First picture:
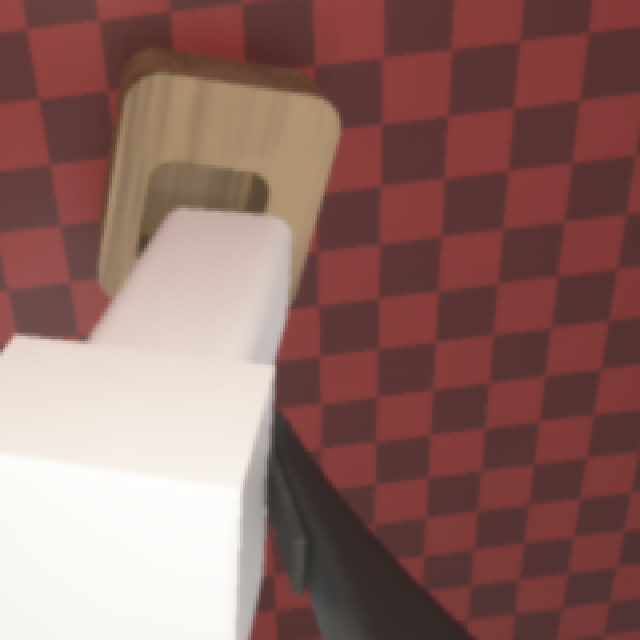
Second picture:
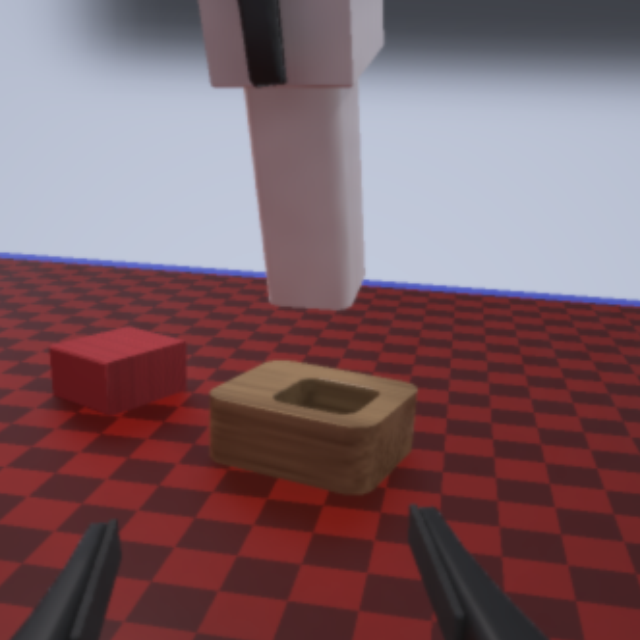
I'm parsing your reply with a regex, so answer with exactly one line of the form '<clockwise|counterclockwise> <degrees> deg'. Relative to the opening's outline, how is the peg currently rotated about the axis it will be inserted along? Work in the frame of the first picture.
counterclockwise 10 deg
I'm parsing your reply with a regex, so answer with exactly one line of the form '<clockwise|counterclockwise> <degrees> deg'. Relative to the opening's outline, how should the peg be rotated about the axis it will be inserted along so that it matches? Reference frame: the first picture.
clockwise 10 deg
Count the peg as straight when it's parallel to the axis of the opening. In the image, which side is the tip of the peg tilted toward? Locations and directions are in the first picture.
Right
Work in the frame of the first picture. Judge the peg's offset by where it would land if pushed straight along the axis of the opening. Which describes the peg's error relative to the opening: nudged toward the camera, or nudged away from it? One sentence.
It's nudged toward the camera.
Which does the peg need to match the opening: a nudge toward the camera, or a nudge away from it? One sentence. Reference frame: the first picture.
It needs a nudge away from the camera.
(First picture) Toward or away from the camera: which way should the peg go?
Away from the camera
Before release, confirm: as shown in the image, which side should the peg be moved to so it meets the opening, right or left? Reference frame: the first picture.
Left
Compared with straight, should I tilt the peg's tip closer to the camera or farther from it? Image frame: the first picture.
Closer to the camera.
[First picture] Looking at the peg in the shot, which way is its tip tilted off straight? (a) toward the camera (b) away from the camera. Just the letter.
b
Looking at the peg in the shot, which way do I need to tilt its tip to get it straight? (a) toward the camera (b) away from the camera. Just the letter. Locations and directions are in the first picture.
a
